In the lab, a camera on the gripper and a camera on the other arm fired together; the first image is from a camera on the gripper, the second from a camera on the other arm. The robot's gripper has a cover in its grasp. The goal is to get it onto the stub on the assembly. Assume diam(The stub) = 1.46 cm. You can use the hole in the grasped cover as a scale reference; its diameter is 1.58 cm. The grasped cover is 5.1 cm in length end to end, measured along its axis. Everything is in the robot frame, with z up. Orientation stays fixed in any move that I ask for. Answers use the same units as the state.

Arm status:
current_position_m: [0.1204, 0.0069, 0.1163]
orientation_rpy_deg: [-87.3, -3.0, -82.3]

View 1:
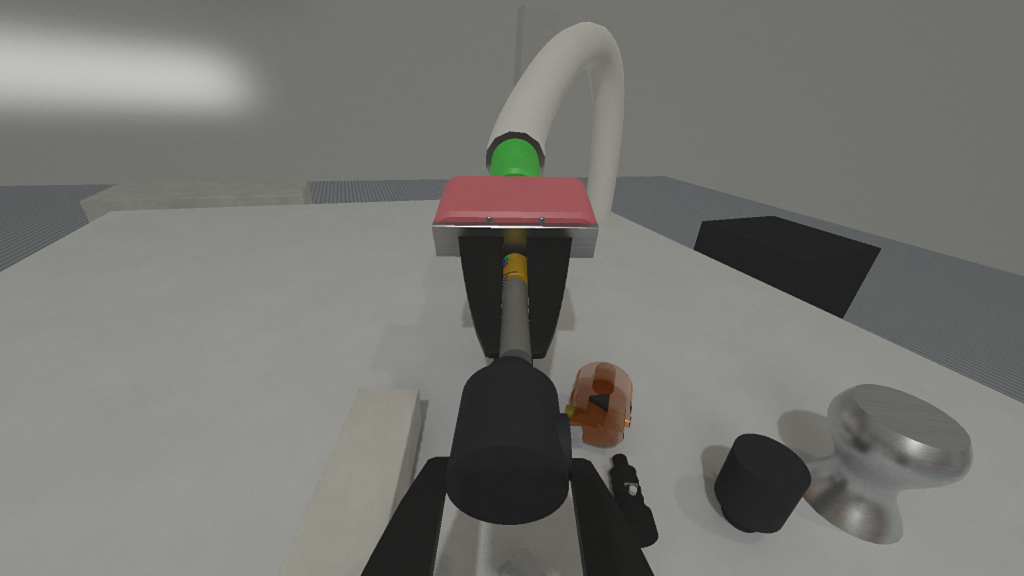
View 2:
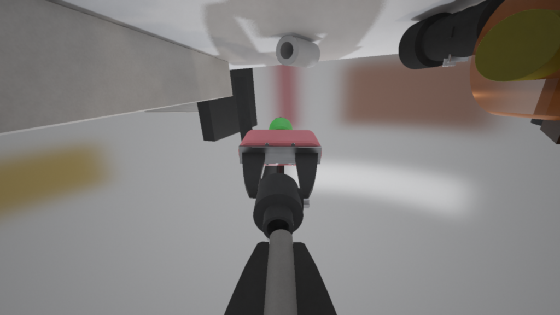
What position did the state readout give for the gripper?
[0.1204, 0.0069, 0.1163]
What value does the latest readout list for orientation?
[-87.3, -3.0, -82.3]
